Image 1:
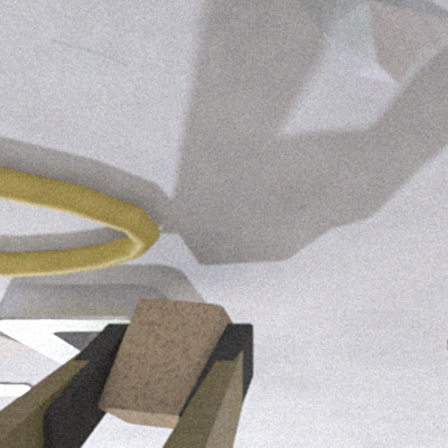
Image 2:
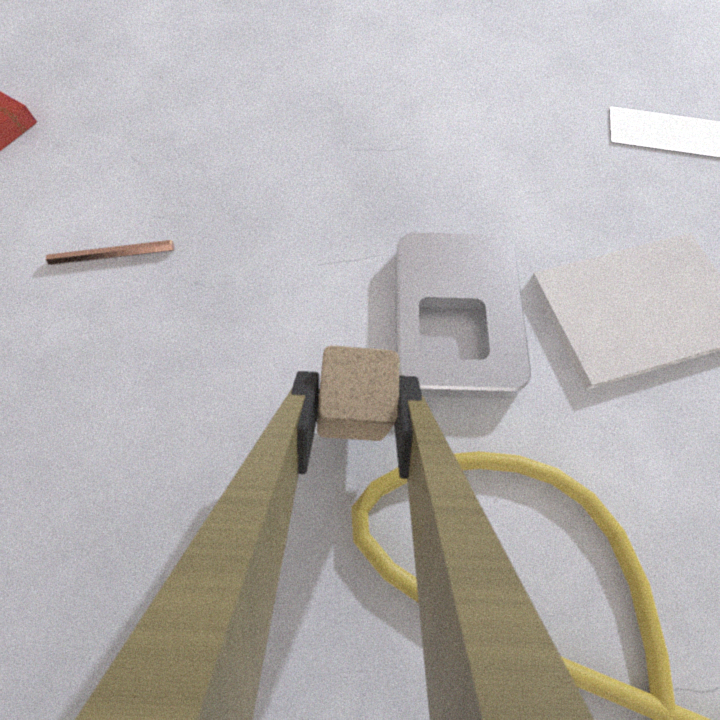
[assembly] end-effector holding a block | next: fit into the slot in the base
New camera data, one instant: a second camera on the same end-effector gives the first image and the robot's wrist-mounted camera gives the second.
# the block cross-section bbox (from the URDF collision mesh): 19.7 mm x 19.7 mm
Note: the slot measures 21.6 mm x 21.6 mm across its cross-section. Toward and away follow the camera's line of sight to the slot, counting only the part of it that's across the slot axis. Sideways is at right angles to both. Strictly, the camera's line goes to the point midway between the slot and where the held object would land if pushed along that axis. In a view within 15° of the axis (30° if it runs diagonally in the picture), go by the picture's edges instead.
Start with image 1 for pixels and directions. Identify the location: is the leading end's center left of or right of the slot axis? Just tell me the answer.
right
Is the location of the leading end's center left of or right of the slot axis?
right
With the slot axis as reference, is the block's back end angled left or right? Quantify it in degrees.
left, 5°
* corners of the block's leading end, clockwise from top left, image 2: [322, 373], [385, 378], [383, 440], [317, 435]
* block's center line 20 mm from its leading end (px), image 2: [360, 383]
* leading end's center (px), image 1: [191, 314]
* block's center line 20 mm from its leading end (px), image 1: [158, 418]
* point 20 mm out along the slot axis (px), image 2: [468, 294]
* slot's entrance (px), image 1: [105, 342]
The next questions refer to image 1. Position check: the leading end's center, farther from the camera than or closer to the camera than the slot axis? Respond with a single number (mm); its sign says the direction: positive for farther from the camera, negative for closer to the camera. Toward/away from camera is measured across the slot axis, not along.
-37
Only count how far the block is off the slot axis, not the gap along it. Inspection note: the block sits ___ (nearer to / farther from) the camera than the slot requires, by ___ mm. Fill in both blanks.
Nearer to, 37 mm
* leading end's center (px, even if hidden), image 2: [352, 406]
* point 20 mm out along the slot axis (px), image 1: [76, 433]
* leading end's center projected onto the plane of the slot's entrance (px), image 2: [352, 407]
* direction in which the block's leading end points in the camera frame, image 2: [-0.11, 0.37, 0.92]
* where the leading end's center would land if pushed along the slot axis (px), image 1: [192, 309]
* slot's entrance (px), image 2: [453, 327]
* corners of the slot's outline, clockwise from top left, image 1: [47, 331], [131, 330], [158, 352], [83, 353]
